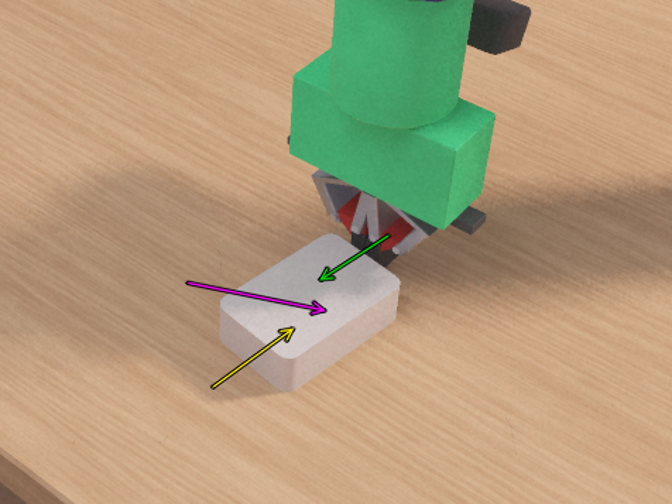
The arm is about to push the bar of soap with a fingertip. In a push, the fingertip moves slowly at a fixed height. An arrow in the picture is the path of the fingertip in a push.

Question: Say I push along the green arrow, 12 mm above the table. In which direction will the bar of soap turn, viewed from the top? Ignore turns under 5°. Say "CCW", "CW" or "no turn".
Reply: CCW
